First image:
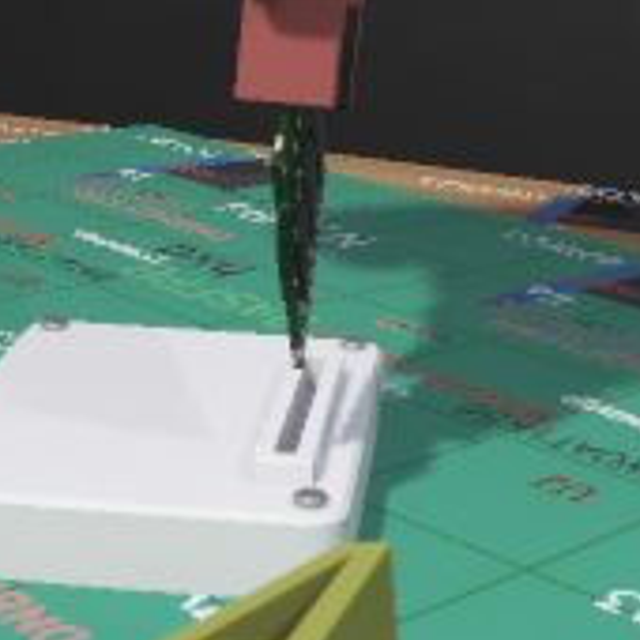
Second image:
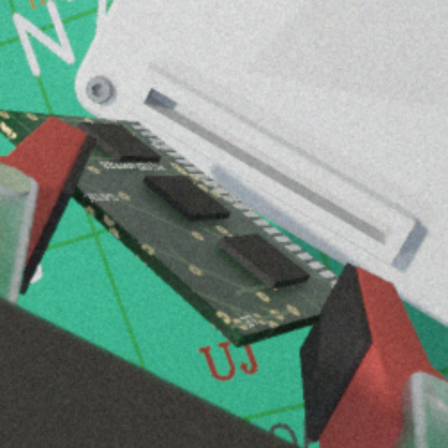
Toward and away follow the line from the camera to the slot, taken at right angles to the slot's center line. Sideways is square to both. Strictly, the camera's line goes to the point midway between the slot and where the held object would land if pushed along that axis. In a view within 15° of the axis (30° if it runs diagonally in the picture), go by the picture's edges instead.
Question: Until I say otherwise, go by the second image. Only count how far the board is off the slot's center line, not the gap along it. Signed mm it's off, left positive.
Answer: 1.0 mm

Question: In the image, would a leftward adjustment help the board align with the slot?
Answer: No

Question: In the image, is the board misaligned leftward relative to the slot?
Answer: Yes

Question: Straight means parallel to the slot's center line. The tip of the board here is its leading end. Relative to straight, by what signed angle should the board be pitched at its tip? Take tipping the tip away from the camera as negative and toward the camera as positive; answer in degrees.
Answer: +7.0°

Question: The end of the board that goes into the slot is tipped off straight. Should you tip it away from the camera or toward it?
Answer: toward

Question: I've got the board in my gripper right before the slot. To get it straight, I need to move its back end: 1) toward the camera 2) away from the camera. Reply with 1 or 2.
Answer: 2

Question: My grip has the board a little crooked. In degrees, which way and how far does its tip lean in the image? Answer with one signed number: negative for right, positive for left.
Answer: -24.8°

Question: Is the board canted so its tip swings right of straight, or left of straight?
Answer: Right
